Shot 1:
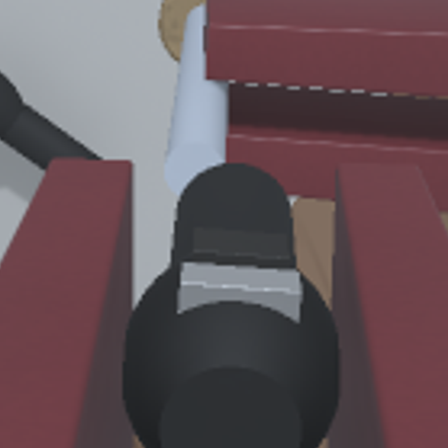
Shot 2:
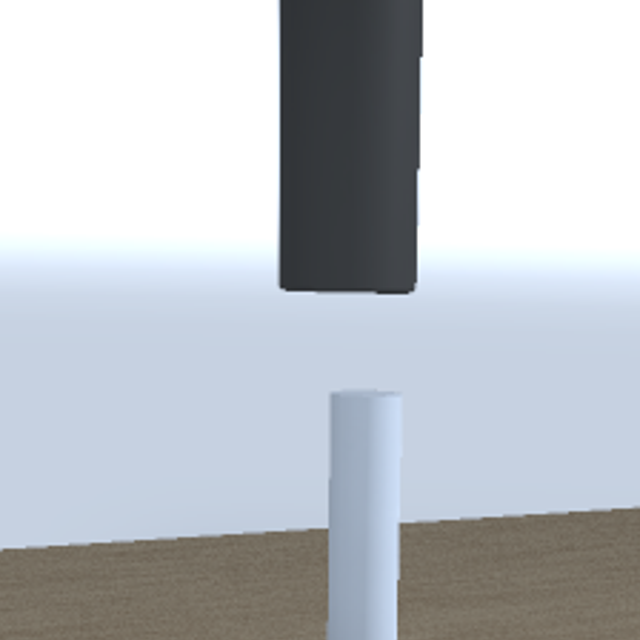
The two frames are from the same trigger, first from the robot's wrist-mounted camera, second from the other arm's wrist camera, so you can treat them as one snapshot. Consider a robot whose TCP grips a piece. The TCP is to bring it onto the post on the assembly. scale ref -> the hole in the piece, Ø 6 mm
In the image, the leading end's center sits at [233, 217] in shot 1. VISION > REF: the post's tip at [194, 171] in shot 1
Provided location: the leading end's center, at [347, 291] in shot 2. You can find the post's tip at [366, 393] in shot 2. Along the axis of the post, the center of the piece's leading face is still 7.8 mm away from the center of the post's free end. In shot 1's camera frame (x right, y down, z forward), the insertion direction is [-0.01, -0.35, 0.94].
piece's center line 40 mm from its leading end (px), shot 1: [230, 407]
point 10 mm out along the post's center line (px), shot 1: [191, 205]
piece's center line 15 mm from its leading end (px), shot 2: [349, 76]
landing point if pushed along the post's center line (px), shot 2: [345, 397]
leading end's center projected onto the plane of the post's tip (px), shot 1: [234, 190]

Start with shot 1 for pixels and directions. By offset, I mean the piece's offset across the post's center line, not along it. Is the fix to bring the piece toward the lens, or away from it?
Toward the lens, 1.7 mm.

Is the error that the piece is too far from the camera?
Yes

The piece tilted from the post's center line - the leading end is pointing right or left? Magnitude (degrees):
0.0°
